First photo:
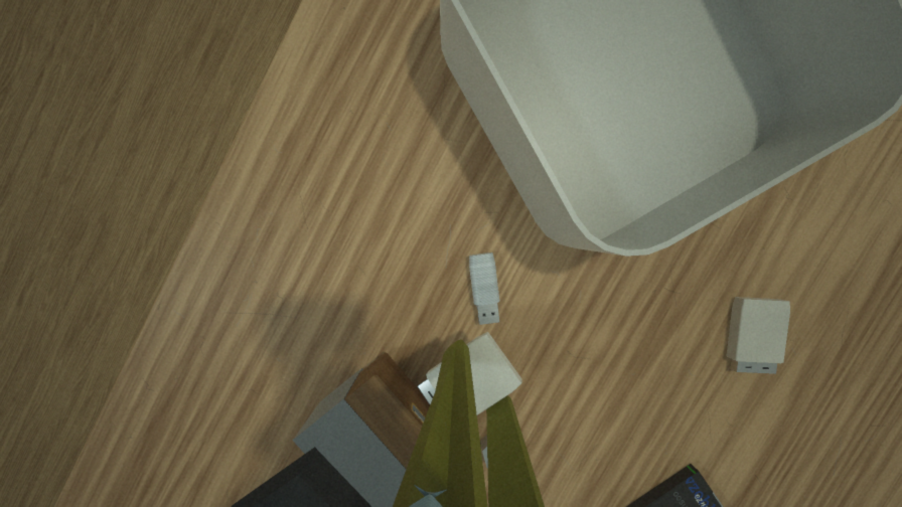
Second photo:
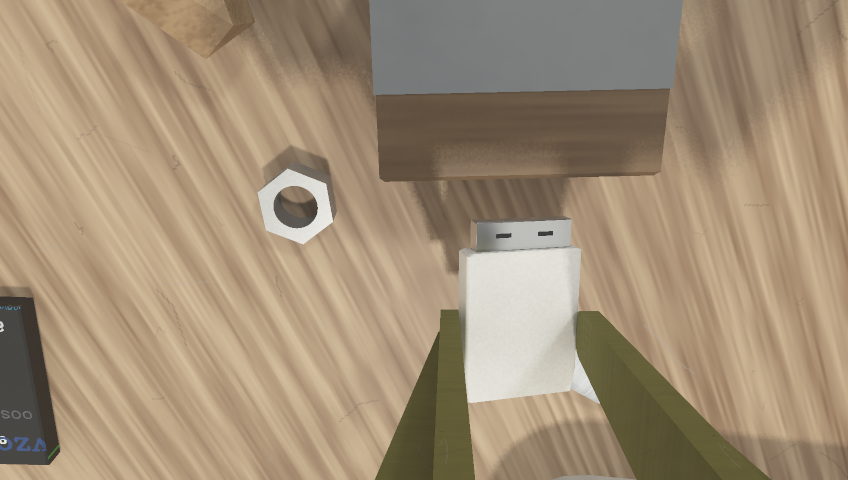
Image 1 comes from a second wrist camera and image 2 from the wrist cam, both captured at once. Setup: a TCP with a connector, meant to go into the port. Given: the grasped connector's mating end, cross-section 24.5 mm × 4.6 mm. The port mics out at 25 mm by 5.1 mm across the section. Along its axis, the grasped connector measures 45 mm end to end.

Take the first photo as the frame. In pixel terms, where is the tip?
[432, 405]
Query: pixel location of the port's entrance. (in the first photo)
[427, 424]
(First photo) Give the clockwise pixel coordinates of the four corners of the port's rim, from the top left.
[413, 404], [442, 438], [442, 444], [412, 409]
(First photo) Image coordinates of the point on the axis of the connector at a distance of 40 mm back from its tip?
[495, 362]
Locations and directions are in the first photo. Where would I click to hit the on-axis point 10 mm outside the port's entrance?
[442, 412]
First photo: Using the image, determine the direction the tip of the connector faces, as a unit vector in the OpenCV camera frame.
[-0.78, 0.60, 0.16]
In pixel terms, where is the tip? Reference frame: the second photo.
[521, 219]
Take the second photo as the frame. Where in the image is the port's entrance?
[485, 172]
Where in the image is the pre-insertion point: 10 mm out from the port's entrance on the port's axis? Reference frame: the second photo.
[484, 211]
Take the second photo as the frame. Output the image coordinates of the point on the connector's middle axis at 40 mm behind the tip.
[516, 371]
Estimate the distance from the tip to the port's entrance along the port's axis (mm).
10.5 mm
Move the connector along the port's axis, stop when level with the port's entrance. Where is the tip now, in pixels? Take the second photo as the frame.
[523, 176]
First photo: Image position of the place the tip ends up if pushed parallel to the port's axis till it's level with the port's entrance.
[416, 418]
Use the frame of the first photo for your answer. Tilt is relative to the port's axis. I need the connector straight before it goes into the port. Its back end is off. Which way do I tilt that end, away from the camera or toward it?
Away from the camera.
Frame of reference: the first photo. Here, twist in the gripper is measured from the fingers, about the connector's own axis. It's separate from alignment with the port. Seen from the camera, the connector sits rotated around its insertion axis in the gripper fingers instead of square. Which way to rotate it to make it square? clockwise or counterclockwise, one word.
counterclockwise
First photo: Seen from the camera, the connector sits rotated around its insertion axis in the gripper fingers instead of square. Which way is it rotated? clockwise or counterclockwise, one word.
clockwise
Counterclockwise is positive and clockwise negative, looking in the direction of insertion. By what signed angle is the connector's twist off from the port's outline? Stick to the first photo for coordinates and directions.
-13°
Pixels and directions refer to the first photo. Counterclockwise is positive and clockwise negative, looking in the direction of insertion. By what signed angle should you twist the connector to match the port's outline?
+13°
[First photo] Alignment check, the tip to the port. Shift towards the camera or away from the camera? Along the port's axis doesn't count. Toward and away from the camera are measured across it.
Away
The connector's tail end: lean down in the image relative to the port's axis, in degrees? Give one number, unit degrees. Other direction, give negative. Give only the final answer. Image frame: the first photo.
4
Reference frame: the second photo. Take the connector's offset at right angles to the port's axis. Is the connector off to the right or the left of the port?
It's off to the right.
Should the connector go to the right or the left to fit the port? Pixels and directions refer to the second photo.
It should go to the left.
